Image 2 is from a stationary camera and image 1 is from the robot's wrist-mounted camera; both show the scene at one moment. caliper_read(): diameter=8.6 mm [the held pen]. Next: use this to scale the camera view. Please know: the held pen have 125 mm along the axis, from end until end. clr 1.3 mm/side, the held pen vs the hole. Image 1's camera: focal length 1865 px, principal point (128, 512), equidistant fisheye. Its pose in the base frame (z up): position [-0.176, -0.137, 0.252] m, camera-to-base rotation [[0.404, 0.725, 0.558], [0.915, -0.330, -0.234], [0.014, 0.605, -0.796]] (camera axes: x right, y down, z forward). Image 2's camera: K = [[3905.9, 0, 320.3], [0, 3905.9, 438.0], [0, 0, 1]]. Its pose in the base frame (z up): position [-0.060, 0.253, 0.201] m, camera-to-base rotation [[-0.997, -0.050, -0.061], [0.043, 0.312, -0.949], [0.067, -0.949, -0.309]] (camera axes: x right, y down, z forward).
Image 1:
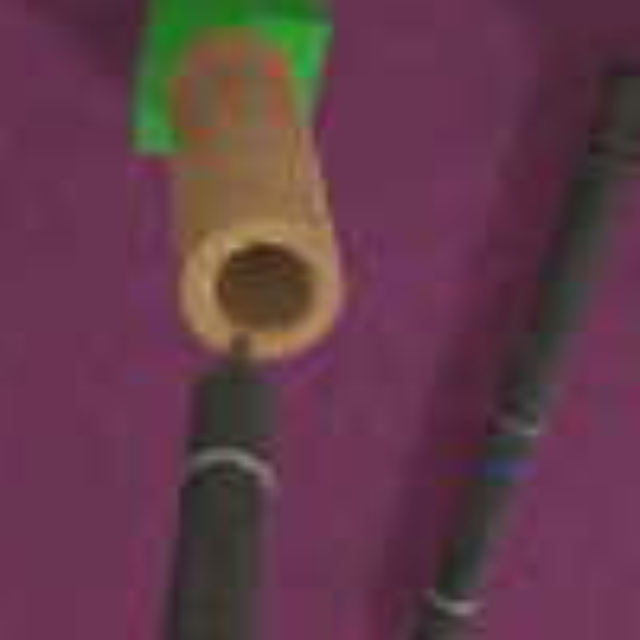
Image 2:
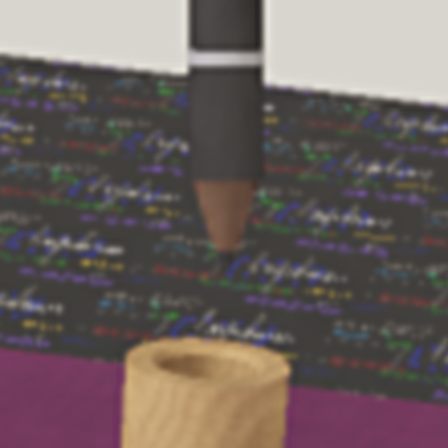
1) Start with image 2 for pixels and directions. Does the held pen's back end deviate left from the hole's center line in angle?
yes
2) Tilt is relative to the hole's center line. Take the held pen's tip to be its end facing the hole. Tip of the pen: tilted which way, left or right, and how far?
4° to the right
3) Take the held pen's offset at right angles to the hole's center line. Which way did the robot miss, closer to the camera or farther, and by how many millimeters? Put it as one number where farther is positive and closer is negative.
+3 mm
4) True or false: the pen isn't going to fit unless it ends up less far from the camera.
True
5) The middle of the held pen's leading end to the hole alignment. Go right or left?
left
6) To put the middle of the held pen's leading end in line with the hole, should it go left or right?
left
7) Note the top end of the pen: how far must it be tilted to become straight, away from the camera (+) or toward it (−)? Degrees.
-9°
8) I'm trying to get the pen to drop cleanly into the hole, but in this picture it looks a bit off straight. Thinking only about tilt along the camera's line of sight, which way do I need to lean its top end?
Toward the camera
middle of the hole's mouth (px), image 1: (262, 290)
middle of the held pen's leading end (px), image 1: (241, 334)
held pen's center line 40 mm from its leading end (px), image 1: (213, 608)
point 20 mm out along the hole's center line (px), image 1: (277, 390)
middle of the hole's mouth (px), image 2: (207, 362)
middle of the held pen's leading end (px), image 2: (225, 273)
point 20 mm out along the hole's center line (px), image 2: (218, 188)
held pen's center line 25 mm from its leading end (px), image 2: (225, 48)
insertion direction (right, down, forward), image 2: [-0.07, 0.95, 0.31]
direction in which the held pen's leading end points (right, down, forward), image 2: [0.00, 0.99, 0.16]
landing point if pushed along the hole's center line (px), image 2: (220, 356)
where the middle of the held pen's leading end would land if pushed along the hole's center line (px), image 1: (235, 288)
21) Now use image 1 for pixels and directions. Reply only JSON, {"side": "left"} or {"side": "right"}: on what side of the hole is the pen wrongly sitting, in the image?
{"side": "left"}
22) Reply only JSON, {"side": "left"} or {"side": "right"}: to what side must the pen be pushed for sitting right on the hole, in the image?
{"side": "right"}
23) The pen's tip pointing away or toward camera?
toward
